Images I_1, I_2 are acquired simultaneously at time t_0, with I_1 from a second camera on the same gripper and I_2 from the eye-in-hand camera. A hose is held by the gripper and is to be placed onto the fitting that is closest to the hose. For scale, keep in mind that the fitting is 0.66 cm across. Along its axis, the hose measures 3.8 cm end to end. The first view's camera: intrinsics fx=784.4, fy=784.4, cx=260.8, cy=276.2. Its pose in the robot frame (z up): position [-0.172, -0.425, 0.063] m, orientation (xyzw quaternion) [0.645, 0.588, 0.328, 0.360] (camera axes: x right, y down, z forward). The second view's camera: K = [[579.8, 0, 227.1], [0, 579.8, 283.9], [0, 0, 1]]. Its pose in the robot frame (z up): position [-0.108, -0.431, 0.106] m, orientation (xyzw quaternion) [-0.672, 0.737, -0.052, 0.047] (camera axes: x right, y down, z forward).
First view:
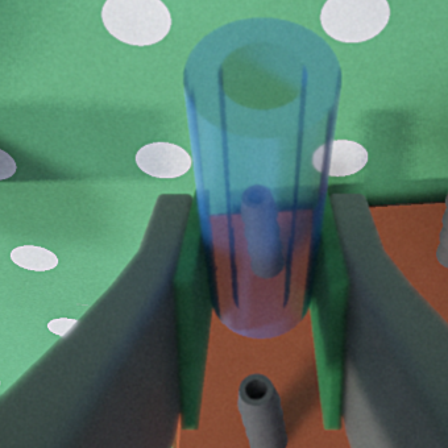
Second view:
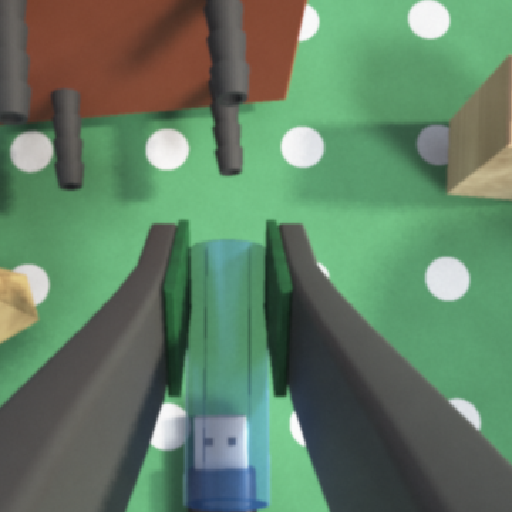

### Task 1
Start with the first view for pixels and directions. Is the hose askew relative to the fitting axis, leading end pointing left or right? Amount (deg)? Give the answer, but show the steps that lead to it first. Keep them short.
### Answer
Leading end at (261, 292)
30 mm back along its center line: (262, 141)
If it were straight, that would be at (230, 124)
The difference has a component of 27.2 px right
At about 11.18 px/mm, that's 27.2 / 11.18 = 2.4 mm
Its back end leans asin(2.4 / 30) = 5° that way, so its leading end points left
So: left, 5°

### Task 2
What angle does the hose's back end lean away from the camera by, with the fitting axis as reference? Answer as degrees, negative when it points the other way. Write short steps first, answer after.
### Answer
Leading end at (261, 292)
30 mm back along its center line: (262, 141)
If it were straight, that would be at (230, 124)
The difference has a component of 21.6 px toward the camera
At about 8.4 px/mm, that's 21.6 / 8.4 = 2.6 mm
Its back end leans asin(2.6 / 30) = 5° that way, so its leading end points away from the camera
So: -5

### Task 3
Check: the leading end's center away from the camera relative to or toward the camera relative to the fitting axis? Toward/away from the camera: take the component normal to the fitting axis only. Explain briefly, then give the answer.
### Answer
The first view: leading end at (261, 292), fitting at (256, 389)
The second view: leading end at (227, 249), fitting at (232, 99)
Let g be the gap along the axis, d the offset away from the first view's camera, and s the offset to the right in the first view
s ≈ 3.4 mm
In the first view it looks 11.3 mm out along the axis: 0.41 g + 0.91 d - 0.03 s = 11.3
In the second view it looks 22.7 mm out along the axis: 0.9 g + 0.43 d + 0.06 s = 22.7
Solving: g = 24.2 mm, d = 1.6 mm
So: away
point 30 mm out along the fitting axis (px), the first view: (230, 285)
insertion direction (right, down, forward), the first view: [0.09, 0.52, 0.85]
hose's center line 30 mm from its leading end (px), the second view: (227, 444)
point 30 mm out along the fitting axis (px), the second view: (250, 281)
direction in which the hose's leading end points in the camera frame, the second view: [0.00, -0.98, 0.21]
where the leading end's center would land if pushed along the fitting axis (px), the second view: (214, 107)
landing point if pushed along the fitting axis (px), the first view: (276, 374)
